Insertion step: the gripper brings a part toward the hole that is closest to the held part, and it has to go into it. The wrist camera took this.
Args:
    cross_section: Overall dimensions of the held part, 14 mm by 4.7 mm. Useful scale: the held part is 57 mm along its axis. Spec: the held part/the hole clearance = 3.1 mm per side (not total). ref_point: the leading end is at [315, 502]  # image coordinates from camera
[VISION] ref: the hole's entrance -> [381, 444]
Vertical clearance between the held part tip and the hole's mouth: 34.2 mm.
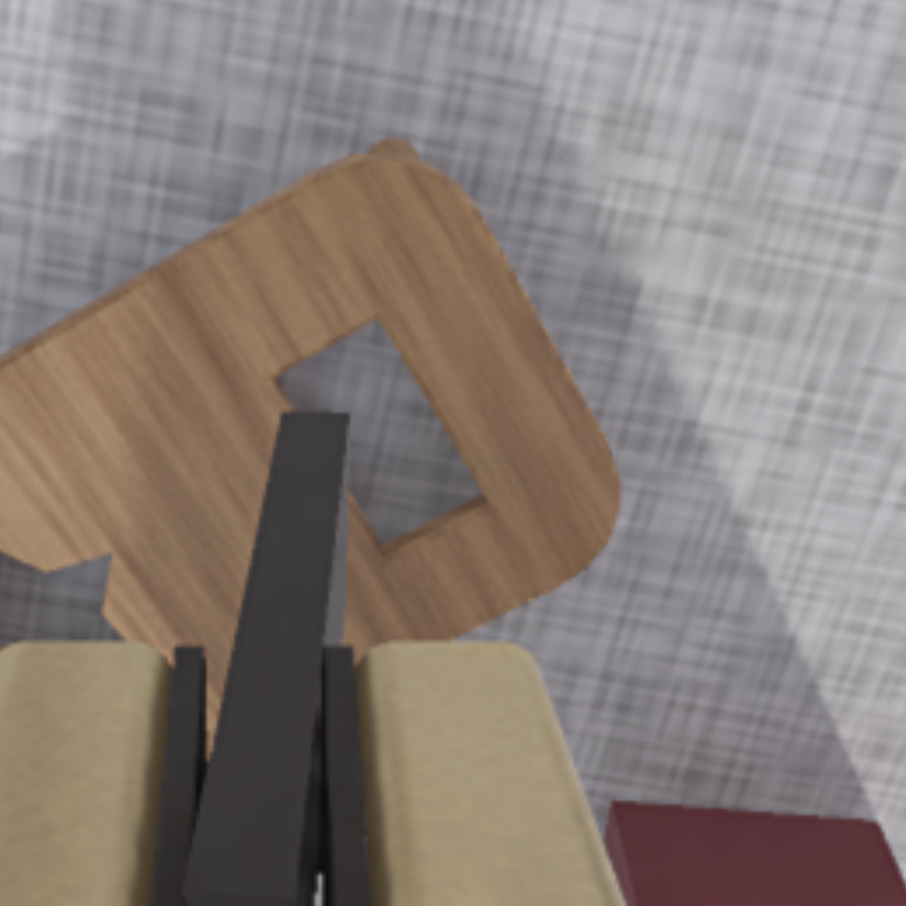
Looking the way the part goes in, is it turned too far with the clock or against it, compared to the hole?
With it

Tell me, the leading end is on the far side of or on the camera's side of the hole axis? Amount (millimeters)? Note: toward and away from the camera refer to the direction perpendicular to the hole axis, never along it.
Camera's side, 10.9 mm

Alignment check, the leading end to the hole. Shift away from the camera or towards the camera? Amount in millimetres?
Away, 10.9 mm

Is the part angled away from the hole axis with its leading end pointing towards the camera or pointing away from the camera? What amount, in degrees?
Away, 2 degrees

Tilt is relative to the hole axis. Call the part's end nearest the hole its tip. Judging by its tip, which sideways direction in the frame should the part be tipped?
Left

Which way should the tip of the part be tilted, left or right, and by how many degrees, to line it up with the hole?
Left, 3 degrees

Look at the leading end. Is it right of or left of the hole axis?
Left
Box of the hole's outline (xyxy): [270, 321, 489, 559]
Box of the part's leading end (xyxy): [291, 416, 340, 584]
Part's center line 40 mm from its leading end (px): [269, 819]
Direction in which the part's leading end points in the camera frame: [0.08, -0.47, 0.88]
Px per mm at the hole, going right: 11.3
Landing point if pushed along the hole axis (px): [316, 329]
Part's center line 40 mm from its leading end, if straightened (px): [312, 841]
